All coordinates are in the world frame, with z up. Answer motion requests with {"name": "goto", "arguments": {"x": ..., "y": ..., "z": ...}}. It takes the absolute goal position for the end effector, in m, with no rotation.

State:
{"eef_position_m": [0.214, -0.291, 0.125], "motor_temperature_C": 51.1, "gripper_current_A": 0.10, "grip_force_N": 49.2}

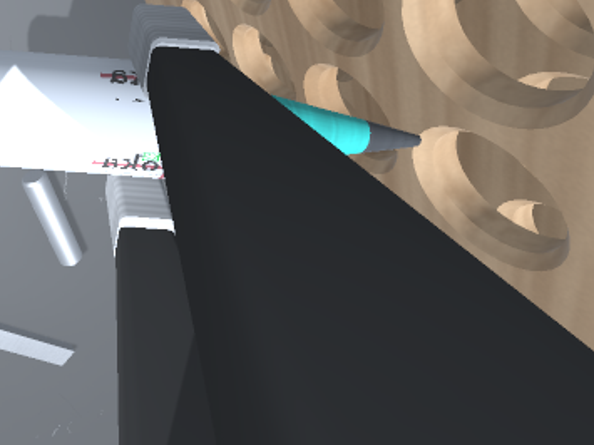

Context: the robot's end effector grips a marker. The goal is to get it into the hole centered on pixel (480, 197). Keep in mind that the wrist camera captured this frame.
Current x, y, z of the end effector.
[0.214, -0.291, 0.125]
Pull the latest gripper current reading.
0.10 A
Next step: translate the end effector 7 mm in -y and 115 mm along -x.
{"name": "goto", "arguments": {"x": 0.099, "y": -0.298, "z": 0.125}}
